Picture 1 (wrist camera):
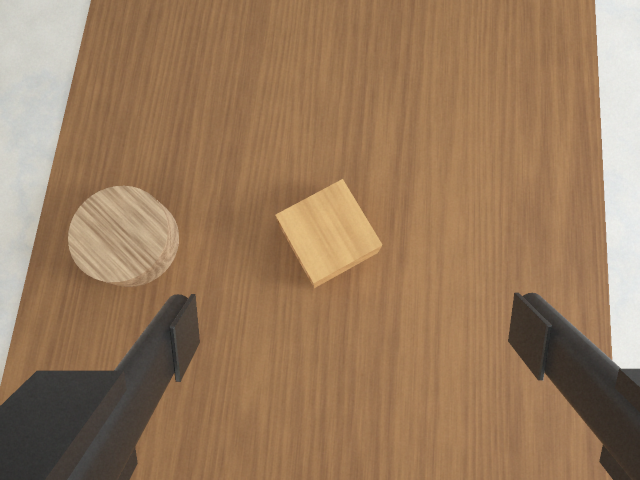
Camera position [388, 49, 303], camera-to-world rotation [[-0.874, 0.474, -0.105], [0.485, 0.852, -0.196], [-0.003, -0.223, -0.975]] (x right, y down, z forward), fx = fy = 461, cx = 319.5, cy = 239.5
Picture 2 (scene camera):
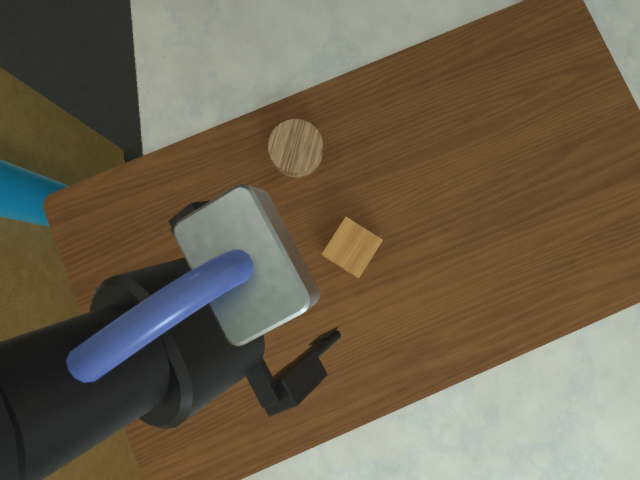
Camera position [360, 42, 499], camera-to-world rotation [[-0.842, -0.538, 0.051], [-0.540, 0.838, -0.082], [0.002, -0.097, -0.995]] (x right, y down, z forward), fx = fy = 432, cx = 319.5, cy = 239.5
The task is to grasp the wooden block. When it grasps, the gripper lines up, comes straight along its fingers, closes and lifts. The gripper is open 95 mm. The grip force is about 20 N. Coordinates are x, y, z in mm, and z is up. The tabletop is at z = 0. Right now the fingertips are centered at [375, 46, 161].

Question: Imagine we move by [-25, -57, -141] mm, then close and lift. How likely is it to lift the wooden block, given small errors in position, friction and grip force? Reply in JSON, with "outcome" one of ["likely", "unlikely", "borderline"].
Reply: {"outcome": "borderline"}
